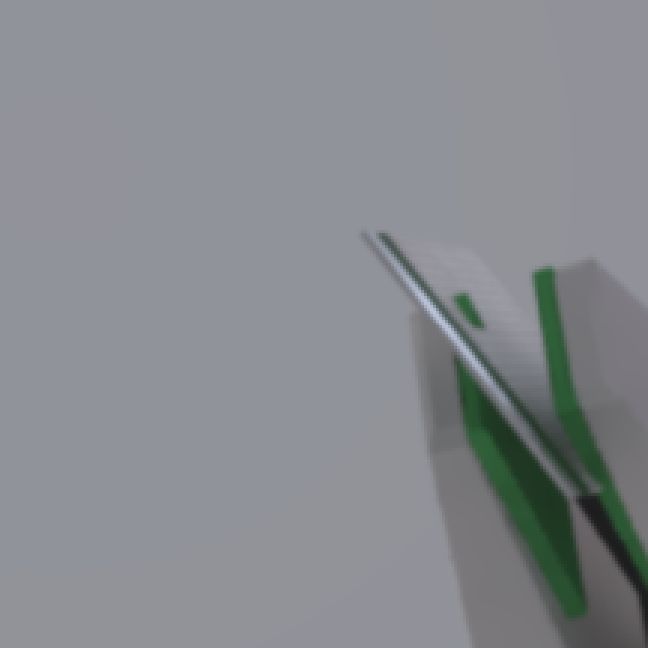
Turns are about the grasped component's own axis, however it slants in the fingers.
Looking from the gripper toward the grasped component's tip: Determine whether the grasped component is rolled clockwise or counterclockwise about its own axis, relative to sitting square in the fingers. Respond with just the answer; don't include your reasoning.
clockwise
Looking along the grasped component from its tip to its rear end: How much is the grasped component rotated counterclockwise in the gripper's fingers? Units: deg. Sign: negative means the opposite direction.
22
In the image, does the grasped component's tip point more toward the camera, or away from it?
toward
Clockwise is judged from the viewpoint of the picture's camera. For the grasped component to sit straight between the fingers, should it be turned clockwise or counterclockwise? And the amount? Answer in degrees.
22 degrees clockwise
